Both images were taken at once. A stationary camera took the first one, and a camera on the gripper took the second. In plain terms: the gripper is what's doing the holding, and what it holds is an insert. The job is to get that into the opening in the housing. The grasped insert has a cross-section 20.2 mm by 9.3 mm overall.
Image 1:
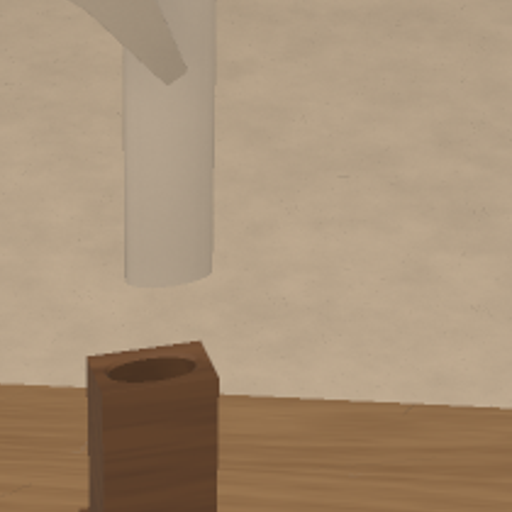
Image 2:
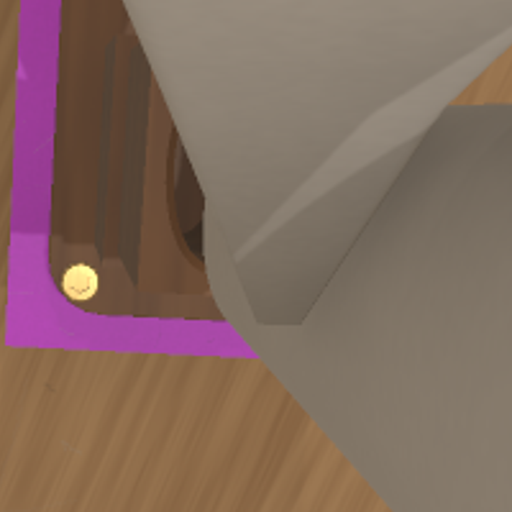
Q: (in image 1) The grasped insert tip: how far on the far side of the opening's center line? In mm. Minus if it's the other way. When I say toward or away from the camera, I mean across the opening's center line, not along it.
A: 1.5
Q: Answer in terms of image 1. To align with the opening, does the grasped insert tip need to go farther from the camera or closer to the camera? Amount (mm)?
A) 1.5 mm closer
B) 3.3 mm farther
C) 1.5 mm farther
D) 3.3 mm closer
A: A
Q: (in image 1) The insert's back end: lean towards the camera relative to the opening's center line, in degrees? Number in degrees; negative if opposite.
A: 0
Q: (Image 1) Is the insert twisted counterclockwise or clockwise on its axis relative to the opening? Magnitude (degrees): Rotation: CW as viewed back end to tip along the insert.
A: counterclockwise, 1 deg
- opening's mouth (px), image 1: (152, 367)
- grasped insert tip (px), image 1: (168, 275)
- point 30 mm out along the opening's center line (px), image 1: (151, 254)
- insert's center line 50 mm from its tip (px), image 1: (169, 73)
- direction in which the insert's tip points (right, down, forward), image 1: [0.06, 0.81, 0.58]
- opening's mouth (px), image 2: (221, 168)
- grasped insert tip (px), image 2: (253, 222)
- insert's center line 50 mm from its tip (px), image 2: (371, 284)
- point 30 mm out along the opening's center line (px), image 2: (261, 180)
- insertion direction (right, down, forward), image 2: [0.01, -0.24, 0.97]
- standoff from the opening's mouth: 23.5 mm
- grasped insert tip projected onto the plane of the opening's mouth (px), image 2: (223, 206)
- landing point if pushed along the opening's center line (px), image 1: (168, 363)
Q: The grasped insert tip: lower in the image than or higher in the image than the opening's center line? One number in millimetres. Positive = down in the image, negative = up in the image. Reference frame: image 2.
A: 4.0
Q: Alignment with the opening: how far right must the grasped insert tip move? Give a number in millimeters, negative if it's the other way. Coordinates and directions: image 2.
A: -0.3
